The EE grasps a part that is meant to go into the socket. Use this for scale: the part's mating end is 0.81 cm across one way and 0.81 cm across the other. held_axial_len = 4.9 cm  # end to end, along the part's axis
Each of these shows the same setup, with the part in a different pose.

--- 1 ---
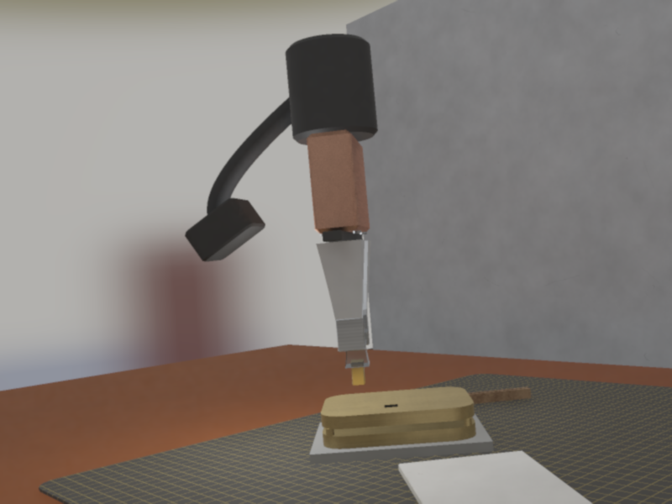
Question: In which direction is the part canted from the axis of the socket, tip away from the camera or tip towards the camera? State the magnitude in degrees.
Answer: 6 deg away
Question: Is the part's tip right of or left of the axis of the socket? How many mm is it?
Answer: 19 mm left
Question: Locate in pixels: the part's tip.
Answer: [359, 383]
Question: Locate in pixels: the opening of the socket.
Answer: [391, 405]

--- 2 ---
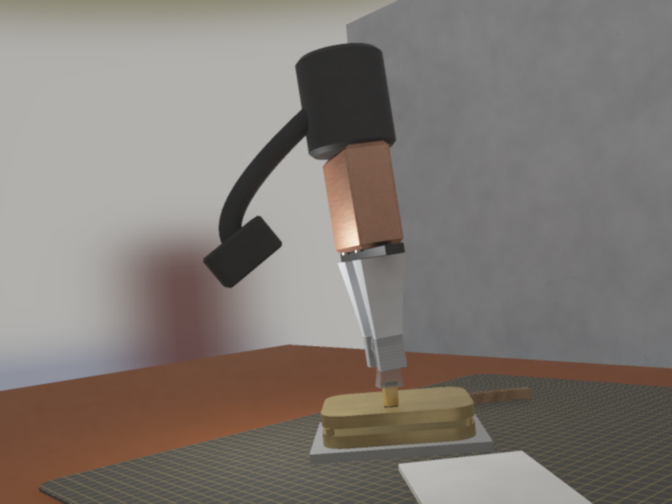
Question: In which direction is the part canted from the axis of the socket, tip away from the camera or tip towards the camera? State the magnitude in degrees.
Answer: 2 deg towards
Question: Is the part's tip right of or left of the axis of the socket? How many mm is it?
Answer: 0 mm
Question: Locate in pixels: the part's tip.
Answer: [391, 405]
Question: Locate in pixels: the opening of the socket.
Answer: [391, 405]

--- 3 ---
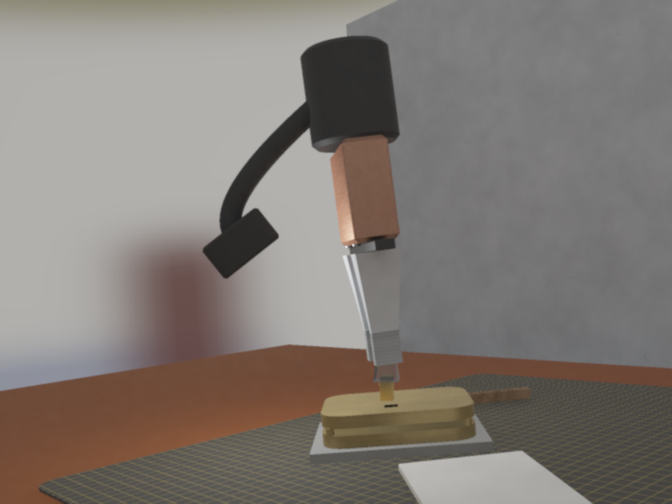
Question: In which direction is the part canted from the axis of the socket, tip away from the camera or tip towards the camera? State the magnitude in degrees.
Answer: 0 deg
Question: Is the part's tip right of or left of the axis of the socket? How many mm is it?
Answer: 2 mm left
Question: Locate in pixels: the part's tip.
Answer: [387, 399]
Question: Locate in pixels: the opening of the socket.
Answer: [391, 405]

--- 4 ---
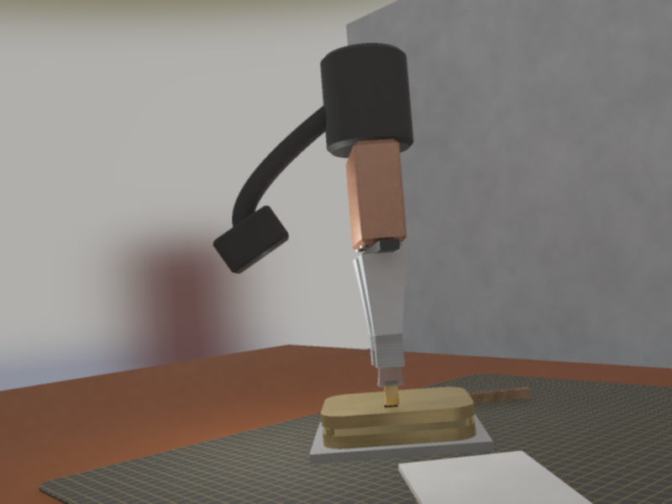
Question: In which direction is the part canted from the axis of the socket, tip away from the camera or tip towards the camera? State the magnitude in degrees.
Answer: 3 deg towards
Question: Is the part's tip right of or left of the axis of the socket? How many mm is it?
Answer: 1 mm right
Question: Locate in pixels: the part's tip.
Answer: [392, 404]
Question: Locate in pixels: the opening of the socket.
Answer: [391, 405]
